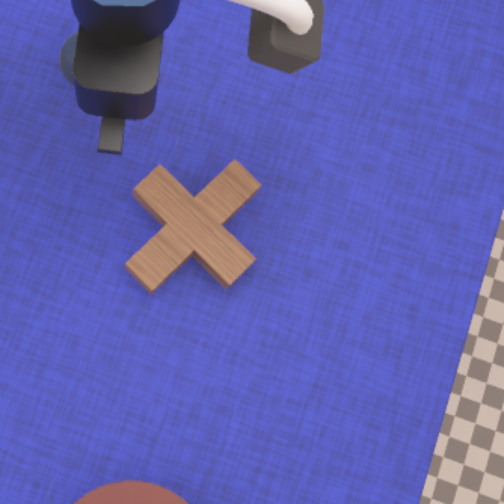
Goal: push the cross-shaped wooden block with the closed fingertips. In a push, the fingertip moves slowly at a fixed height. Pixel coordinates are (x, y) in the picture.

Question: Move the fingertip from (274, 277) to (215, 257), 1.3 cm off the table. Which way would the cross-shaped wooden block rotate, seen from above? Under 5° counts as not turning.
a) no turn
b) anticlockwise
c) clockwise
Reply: c
